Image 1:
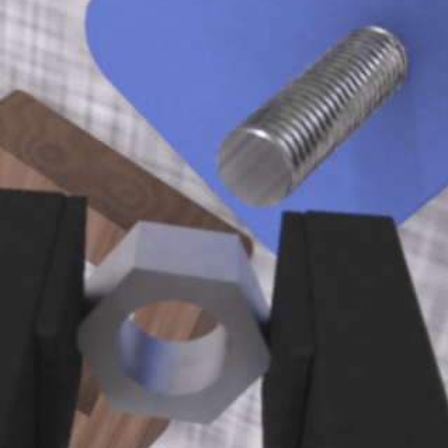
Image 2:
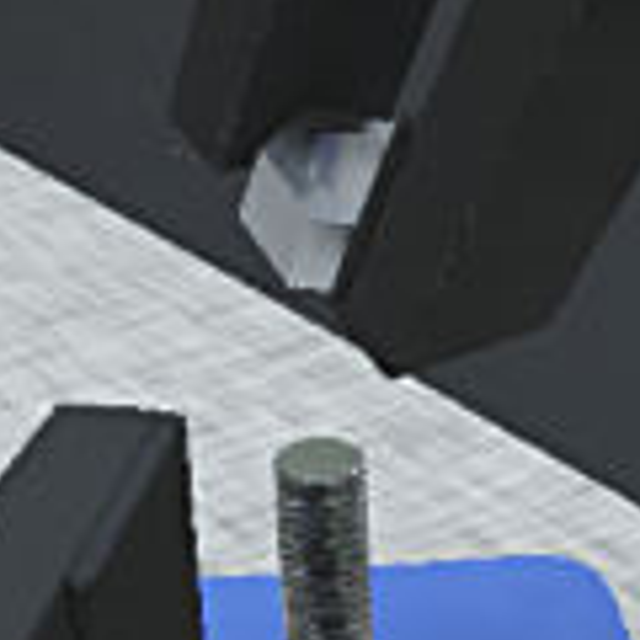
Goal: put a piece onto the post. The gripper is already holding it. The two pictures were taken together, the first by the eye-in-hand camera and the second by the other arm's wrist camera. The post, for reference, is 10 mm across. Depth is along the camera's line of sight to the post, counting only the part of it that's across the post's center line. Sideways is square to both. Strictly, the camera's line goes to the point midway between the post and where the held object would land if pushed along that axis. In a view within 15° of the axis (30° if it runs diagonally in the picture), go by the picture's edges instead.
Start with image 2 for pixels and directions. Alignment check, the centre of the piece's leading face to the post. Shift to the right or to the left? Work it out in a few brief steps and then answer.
Leading end at [333, 236], post at [319, 457]
Gap along the axis ≈ 25.7 mm
Pushed straight on, it lands at [342, 475]
Its miss has a component of 22.7 px to the right
Scale that way ≈ 9.79 px/mm
Offset = 22.7 / 9.79 = 2.3 mm
Final answer: Left
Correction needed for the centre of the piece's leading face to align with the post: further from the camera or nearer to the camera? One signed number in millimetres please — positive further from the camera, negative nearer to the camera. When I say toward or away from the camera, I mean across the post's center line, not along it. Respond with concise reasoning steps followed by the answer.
Image 2: leading end at [333, 236], post at [319, 457]
Image 1: leading end at [176, 297], post at [252, 169]
Let g be the gap along the axis, d the offset away from image 2's camera, and s the offset to the right in image 2
s ≈ 2.3 mm
In image 2 it looks 20.7 mm out along the axis: 0.88 g + 0.47 d = 20.7
In image 1 it looks 4.3 mm across the axis (down is positive): -1.0 d + 0.01 s = 4.3
Solving: g = 25.8 mm, d = -4.3 mm
Final answer: 4.3
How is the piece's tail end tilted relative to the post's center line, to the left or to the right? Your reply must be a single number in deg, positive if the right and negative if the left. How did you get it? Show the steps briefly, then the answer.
Leading end at [333, 236]
10 mm back along its center line: [364, 157]
If it were straight, that would be at [330, 135]
The difference has a component of 32.4 px to the right
At about 10.96 px/mm, that's 32.4 / 10.96 = 3.0 mm
Its tail end leans asin(3.0 / 10) = 17° that way, so its leading end points to the left
Final answer: 17
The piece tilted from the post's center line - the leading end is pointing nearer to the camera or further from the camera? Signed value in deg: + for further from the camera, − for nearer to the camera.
21
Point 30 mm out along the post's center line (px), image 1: [111, 296]
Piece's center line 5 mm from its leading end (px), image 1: [174, 327]
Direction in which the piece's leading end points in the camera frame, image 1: [0.10, -0.51, 0.86]
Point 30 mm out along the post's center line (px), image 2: [307, 180]
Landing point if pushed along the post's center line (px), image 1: [290, 187]
